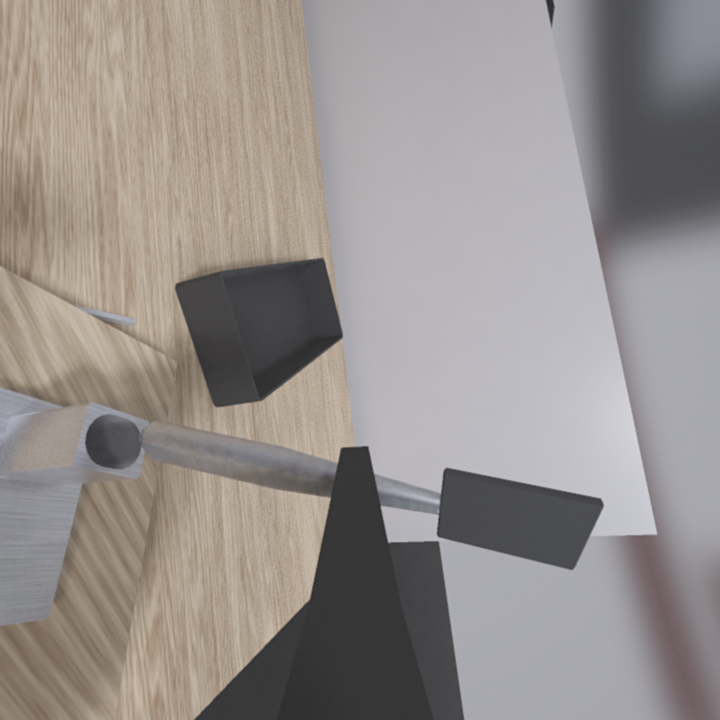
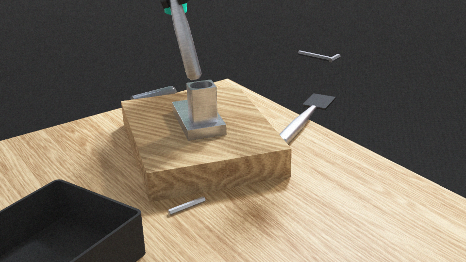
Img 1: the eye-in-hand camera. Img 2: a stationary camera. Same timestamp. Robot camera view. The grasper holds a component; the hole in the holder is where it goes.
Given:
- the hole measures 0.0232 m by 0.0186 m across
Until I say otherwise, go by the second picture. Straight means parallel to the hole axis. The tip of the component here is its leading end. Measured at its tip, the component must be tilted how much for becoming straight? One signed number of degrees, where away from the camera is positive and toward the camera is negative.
+12.7°
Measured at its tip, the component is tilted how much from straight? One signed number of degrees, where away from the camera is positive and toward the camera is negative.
-12.7°
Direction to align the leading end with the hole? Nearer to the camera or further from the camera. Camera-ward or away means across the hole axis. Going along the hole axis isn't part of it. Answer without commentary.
Further
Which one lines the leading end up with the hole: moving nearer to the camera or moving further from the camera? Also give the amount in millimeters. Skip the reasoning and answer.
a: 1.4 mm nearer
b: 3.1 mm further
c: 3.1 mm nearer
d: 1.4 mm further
b
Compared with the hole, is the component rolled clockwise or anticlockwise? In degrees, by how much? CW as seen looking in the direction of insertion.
Clockwise, 32.7°
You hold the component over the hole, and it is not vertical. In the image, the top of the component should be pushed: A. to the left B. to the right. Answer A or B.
B
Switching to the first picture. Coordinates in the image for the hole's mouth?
(115, 441)
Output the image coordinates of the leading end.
(147, 438)
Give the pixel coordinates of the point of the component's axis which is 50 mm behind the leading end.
(270, 466)
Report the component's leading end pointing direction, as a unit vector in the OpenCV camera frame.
[-0.95, -0.14, 0.27]
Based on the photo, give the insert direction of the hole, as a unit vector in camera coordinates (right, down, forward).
[-0.94, 0.16, 0.30]
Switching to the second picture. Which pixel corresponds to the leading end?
(195, 79)
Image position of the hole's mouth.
(201, 84)
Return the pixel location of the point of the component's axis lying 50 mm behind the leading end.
(182, 30)
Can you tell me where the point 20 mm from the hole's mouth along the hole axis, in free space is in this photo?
(200, 66)
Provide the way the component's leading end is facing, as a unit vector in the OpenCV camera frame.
[0.24, 0.94, 0.24]
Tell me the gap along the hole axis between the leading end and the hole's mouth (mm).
7.9 mm
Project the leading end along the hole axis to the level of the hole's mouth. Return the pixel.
(195, 86)
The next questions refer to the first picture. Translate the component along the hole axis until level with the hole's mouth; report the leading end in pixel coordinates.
(130, 440)
